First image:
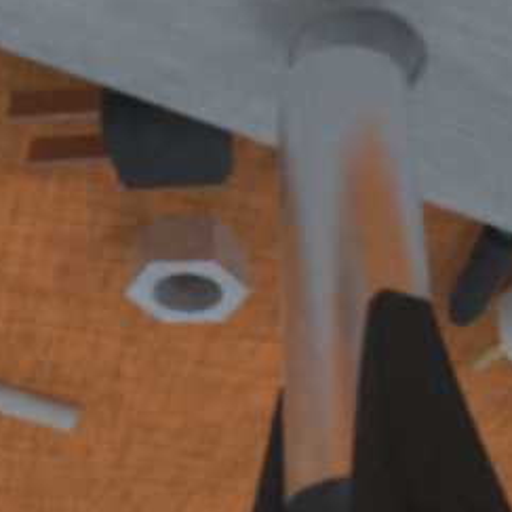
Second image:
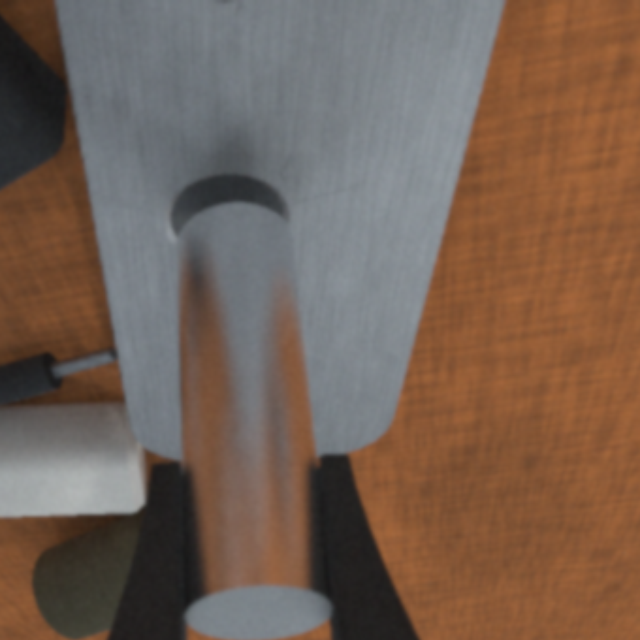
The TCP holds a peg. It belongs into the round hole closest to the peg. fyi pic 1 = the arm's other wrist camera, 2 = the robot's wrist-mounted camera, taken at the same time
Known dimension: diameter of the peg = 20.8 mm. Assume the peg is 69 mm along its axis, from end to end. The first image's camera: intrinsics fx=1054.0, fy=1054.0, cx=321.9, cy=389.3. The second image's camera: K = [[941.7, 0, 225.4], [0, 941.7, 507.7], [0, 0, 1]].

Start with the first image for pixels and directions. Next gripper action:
Shift the peg 2.7 mm to the right and 3.1 mm away from the viewer. Then guide it straight in.
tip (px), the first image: (342, 96)
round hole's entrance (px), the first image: (357, 63)
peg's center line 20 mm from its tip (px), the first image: (349, 196)
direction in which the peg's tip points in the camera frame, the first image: [-0.04, -0.88, 0.48]
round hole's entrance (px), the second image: (227, 222)
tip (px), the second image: (235, 247)
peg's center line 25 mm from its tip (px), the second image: (242, 361)
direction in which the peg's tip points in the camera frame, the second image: [-0.04, -0.88, 0.47]
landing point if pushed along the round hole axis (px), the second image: (232, 205)
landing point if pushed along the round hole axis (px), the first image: (340, 50)

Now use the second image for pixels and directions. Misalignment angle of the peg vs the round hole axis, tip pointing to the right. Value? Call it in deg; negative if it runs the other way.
-0.3

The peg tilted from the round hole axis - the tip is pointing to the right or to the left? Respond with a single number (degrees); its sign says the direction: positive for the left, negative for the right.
0.3
